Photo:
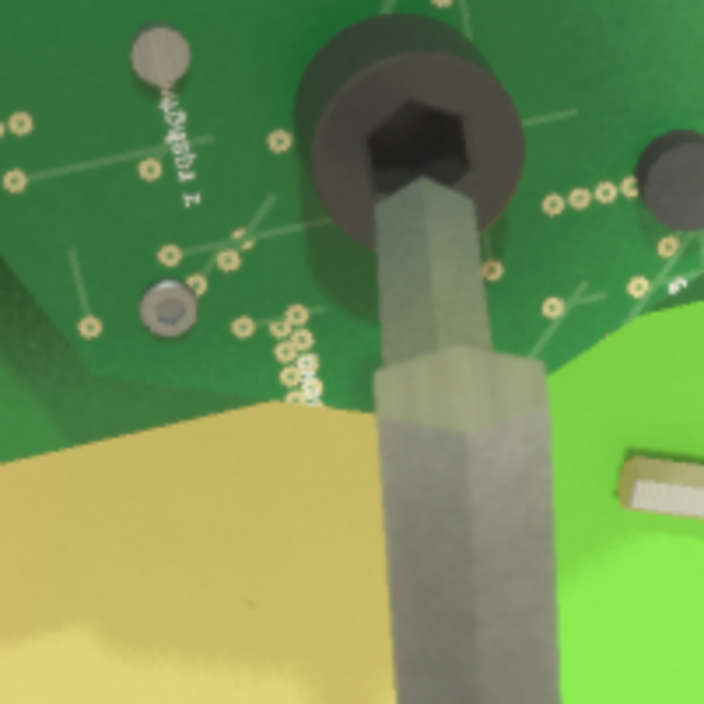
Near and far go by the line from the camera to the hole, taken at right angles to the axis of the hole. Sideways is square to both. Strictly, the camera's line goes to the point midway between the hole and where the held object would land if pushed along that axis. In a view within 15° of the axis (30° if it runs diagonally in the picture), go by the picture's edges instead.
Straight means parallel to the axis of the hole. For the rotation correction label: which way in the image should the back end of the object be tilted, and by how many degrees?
Right, 9°
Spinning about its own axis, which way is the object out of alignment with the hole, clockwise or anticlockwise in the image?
It's out clockwise.
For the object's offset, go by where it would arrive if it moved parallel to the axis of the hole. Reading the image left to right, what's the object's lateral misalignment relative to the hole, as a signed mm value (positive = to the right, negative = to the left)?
-1.9 mm
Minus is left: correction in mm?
1.9 mm
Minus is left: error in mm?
-1.9 mm
